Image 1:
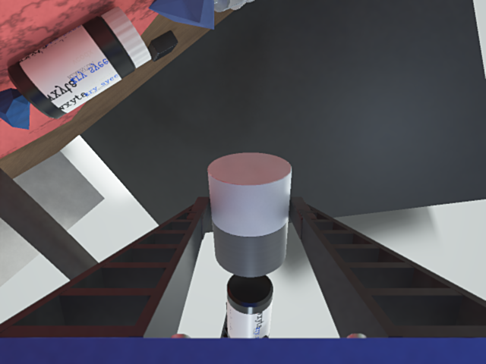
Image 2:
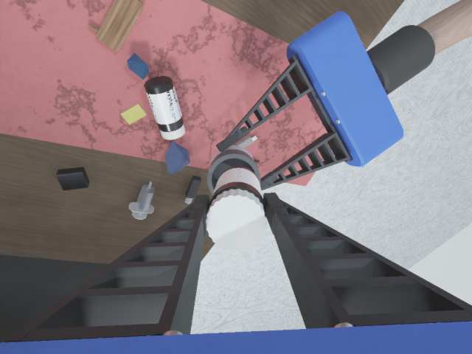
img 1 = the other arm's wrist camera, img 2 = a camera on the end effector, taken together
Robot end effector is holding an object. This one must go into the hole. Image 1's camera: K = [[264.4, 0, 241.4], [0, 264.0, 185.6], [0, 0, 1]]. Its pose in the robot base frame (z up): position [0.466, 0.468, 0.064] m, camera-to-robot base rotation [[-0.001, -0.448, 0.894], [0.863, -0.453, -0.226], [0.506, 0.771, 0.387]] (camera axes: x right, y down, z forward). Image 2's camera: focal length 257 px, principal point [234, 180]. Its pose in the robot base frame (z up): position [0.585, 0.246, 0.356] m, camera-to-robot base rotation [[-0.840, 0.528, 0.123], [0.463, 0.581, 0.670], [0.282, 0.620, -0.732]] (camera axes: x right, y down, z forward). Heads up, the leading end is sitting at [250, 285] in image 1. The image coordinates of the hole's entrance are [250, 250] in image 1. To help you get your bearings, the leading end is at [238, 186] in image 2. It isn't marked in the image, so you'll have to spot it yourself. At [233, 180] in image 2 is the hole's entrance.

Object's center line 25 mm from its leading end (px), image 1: [249, 306]
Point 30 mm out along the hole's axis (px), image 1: [250, 281]
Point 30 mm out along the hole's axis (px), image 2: [234, 189]
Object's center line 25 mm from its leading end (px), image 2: [237, 195]
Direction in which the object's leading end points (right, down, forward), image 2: [0.03, -0.26, 0.97]
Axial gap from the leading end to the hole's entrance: 30 mm
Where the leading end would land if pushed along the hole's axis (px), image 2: [237, 177]
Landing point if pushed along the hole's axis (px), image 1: [249, 254]
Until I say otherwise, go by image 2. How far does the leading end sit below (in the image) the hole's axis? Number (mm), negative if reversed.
-3
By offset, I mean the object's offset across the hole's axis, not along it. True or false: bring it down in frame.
True
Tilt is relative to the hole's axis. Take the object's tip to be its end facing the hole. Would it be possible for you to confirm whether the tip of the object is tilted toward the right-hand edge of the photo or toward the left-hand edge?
It is tilted toward the right-hand edge.
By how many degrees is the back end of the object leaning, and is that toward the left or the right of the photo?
2.9°, toward the left.
